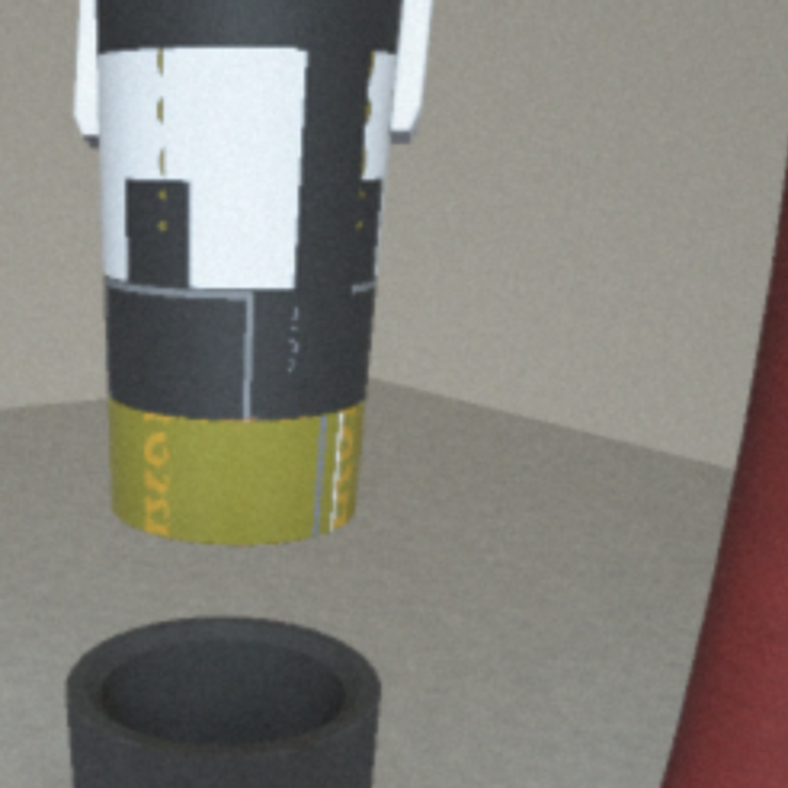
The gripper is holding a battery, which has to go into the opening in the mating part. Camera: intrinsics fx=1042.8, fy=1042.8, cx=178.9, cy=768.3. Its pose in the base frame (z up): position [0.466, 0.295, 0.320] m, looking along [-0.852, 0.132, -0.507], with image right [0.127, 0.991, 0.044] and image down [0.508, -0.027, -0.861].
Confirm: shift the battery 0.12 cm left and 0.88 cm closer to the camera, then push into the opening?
Yes. It's already straight, so go ahead.

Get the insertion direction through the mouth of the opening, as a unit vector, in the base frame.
[-0.01, 0.06, -1.00]

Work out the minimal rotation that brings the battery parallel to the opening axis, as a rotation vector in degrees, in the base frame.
[1, 0, 0]

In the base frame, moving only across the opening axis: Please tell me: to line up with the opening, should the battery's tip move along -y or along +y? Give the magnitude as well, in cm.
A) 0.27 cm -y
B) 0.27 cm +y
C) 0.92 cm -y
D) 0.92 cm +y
A

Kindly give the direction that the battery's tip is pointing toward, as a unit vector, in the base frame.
[-0.01, 0.04, -1.00]

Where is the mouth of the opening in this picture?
[222, 676]

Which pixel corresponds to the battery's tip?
[232, 506]

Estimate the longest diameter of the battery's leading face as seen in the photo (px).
244 px

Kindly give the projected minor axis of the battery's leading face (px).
75 px

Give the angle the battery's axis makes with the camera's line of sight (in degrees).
72.8 deg

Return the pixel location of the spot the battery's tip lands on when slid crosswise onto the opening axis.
[223, 527]

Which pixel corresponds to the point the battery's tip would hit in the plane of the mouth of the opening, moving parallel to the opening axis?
[231, 650]

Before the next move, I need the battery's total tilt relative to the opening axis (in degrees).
1.0 deg
